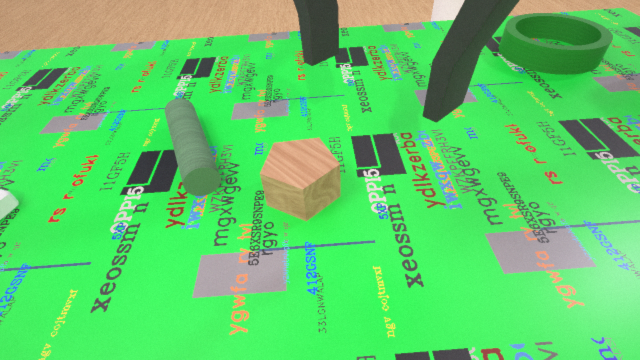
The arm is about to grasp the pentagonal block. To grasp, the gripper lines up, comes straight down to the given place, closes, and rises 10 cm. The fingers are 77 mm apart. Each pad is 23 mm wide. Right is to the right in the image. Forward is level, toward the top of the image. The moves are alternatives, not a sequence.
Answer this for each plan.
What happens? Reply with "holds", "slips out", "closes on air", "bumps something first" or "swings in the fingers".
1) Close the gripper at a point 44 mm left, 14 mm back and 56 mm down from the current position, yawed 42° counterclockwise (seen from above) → holds
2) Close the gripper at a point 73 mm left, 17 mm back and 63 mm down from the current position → bumps something first
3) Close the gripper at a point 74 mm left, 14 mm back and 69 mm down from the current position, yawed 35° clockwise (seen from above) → slips out
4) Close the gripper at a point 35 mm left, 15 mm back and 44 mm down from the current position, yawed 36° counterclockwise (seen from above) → closes on air
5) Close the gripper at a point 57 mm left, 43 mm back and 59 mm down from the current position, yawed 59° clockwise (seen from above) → bumps something first
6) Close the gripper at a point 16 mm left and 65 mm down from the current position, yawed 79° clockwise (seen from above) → bumps something first
